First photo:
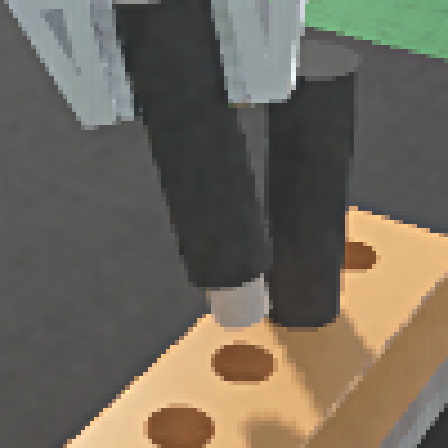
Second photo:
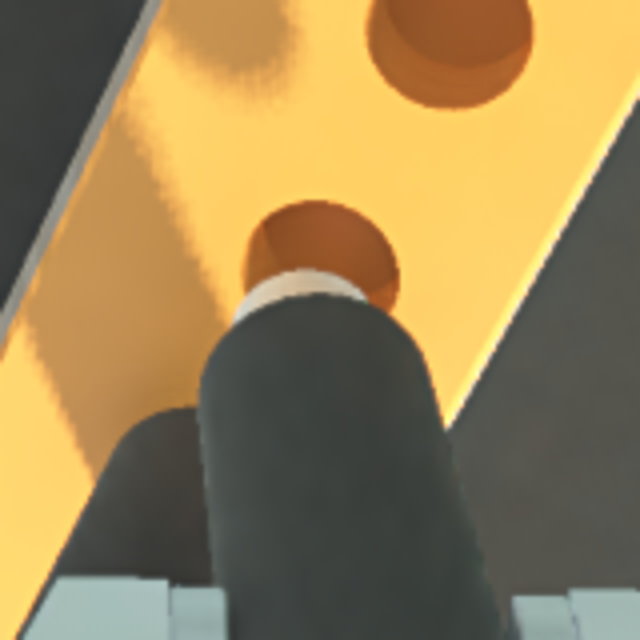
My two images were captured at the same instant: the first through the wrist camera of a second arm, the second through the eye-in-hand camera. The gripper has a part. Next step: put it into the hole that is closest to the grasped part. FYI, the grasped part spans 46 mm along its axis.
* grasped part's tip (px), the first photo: (241, 312)
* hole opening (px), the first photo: (243, 363)
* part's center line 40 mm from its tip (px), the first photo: (169, 30)
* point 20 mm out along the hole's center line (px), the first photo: (248, 235)
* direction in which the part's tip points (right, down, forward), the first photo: [0.26, 0.87, 0.42]
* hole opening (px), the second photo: (319, 275)
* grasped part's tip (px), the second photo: (303, 335)
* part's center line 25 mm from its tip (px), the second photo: (349, 584)
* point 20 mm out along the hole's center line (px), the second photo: (252, 434)
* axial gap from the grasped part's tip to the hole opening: 8.1 mm
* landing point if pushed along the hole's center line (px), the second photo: (327, 275)
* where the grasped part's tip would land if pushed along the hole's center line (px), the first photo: (239, 362)
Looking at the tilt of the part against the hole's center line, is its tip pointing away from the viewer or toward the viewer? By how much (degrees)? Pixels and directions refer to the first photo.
toward, 2.1 deg
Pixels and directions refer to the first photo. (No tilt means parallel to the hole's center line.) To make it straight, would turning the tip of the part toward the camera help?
No
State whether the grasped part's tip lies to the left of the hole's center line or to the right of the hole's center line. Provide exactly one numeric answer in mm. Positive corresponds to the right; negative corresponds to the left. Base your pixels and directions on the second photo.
0.4
